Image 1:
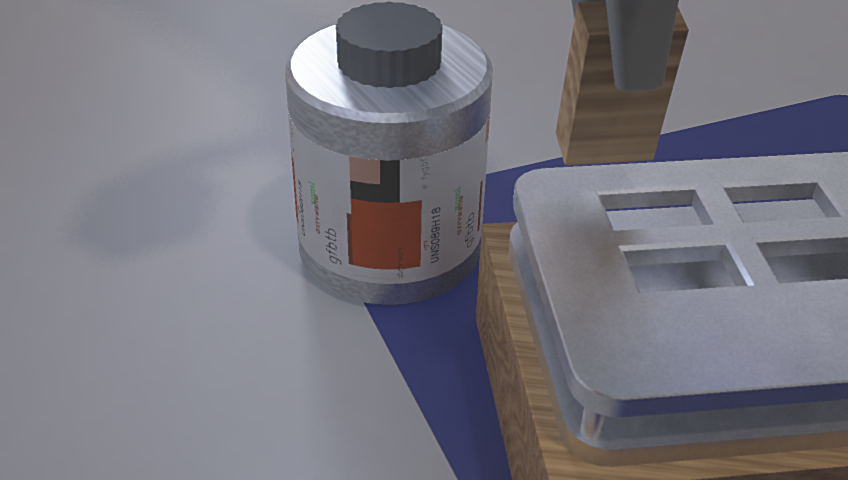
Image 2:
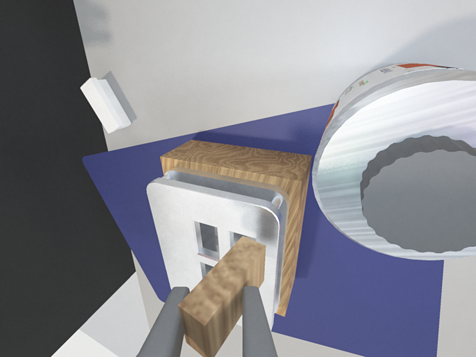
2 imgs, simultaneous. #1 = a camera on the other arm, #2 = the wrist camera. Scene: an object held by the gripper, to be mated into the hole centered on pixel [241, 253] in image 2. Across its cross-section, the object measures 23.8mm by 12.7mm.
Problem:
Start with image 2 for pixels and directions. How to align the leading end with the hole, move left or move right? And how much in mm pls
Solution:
left, 6.9 mm
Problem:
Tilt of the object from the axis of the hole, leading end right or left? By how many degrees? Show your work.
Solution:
Leading end at [253, 258]
30 mm back along its center line: [215, 307]
If it were straight, that would be at [226, 314]
The difference has a component of 12.9 px left
At about 2.58 px/mm, that's 12.9 / 2.58 = 5.0 mm
Its back end leans asin(5.0 / 30) = 10° that way, so its leading end points right
Final answer: right, 10°
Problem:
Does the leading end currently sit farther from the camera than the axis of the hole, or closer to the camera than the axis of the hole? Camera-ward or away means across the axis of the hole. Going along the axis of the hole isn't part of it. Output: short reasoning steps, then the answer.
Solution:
Image 2: leading end at [253, 258], hole at [241, 253]
Image 1: leading end at [603, 146], hole at [656, 206]
Let g be the gap along the axis, d the offset away from image 2's camera, and s the offset to the right in image 2
s ≈ 6.9 mm
In image 2 it looks -0.8 mm out along the axis: 0.78 g + 0.63 d - 0.02 s = -0.8
In image 1 it looks -16.7 mm across the axis (right is positive): 1.0 d - 0.07 s = -16.7
Solving: g = 12.2 mm, d = -16.2 mm
Final answer: closer
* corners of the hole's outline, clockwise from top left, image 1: [599, 191], [695, 186], [715, 222], [614, 228]
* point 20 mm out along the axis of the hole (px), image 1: [669, 144]
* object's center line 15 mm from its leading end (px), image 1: [613, 103]
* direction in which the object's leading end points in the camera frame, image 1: [-0.03, 0.66, 0.75]
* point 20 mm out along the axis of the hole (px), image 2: [226, 280]
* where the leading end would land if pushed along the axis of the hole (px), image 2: [261, 242]
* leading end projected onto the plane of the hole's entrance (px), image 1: [597, 183]
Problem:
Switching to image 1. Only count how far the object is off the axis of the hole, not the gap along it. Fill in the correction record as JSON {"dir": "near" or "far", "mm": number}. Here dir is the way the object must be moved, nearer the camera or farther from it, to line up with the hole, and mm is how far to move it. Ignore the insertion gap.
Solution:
{"dir": "near", "mm": 6.3}
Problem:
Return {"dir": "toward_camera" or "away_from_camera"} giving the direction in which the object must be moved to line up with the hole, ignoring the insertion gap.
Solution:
{"dir": "toward_camera"}
